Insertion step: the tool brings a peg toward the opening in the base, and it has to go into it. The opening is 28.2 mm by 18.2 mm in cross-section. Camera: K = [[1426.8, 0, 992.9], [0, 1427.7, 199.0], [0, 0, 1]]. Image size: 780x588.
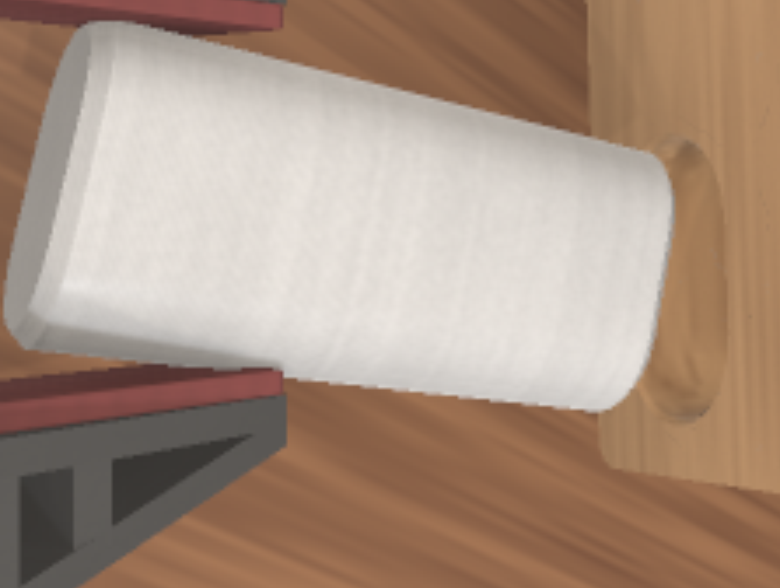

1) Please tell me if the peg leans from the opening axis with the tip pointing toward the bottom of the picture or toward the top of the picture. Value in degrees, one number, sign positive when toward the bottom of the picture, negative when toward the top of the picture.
11
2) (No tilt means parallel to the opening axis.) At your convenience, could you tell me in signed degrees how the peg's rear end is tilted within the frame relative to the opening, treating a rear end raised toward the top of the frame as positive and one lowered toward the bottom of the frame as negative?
+11°
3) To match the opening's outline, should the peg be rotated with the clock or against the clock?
against
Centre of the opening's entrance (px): [672, 279]
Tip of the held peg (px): [628, 281]
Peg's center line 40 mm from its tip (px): [184, 201]
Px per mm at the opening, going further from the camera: 5.4
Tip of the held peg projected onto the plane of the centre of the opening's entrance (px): [665, 279]
